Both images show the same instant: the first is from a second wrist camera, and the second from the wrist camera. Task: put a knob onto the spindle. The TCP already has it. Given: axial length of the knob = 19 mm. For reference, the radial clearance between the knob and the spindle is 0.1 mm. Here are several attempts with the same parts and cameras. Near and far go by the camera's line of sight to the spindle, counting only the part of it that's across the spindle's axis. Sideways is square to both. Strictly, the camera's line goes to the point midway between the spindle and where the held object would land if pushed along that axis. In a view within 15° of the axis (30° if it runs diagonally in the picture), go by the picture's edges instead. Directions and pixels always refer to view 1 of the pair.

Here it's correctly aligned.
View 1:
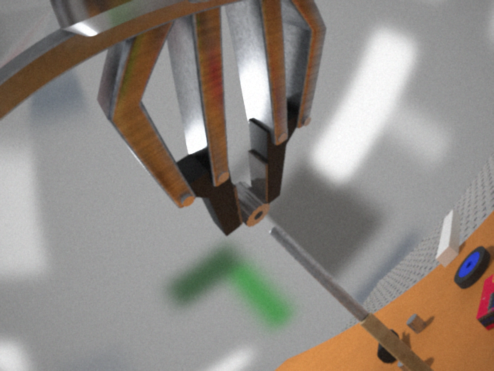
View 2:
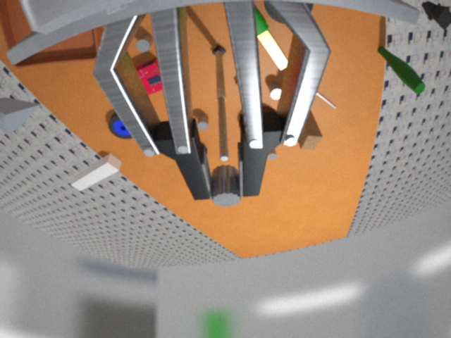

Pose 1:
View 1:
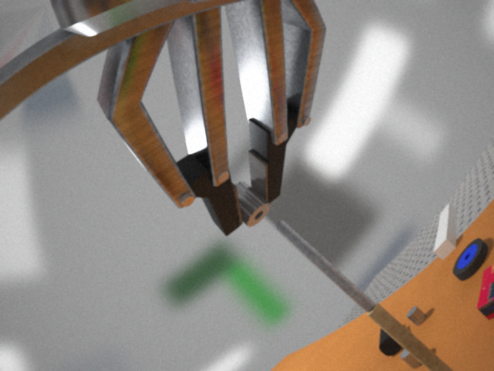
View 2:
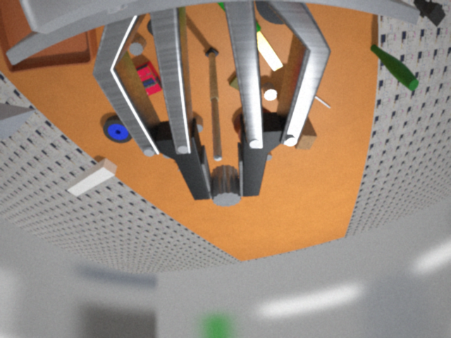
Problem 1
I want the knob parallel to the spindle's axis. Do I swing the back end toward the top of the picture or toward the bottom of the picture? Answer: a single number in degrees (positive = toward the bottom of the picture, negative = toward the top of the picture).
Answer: 0

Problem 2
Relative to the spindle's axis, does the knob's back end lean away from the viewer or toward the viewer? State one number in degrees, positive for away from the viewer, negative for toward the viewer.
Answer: 0

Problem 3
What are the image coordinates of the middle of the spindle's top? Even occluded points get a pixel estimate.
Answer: (278, 224)

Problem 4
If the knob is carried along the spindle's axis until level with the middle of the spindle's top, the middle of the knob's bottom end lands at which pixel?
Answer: (273, 229)

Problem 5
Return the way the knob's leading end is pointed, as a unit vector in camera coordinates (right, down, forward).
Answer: [0.66, 0.59, -0.46]
